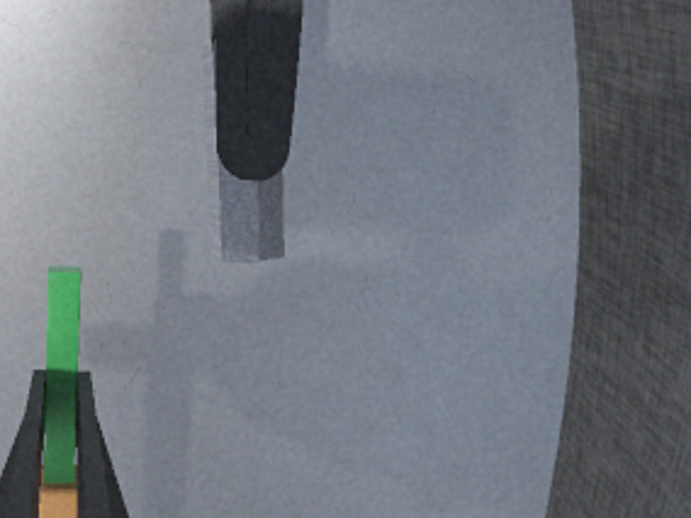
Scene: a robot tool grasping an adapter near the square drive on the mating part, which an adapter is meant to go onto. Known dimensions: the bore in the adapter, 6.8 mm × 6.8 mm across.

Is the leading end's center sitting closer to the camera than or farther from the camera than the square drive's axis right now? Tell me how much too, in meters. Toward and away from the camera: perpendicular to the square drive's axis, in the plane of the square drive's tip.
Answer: farther, 0.0107 m

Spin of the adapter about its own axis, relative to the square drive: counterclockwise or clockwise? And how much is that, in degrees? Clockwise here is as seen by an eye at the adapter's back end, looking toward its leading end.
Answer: counterclockwise, 5°

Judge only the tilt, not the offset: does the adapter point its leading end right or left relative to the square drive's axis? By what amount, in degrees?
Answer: right, 5°

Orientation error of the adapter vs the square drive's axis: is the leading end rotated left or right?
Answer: right

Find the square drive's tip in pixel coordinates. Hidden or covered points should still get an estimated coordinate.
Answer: [64, 269]

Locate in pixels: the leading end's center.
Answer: [246, 257]

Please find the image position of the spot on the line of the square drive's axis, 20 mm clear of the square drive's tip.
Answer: [67, 166]

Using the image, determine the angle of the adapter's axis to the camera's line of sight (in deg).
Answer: 81°

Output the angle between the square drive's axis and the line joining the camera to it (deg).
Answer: 79°

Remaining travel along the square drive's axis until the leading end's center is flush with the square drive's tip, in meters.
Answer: 0.0028 m

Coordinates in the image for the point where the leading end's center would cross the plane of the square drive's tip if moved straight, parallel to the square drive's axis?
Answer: [245, 270]
